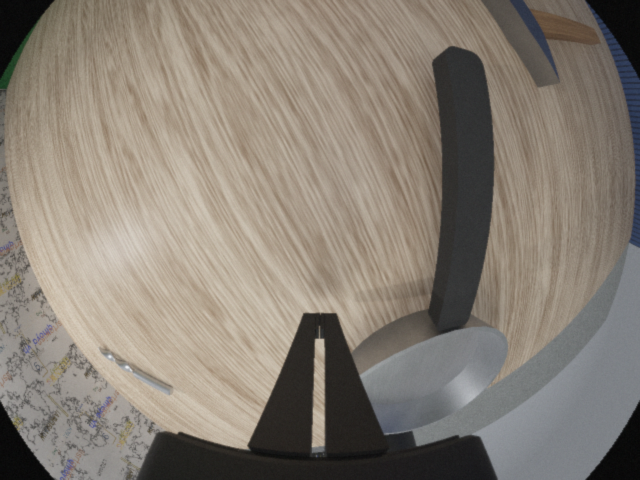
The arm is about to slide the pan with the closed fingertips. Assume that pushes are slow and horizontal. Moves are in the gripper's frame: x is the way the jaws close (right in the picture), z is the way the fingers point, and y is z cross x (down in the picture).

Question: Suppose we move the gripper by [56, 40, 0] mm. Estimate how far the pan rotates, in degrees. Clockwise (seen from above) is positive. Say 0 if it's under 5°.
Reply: 0

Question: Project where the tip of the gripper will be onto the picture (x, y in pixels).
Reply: [401, 357]
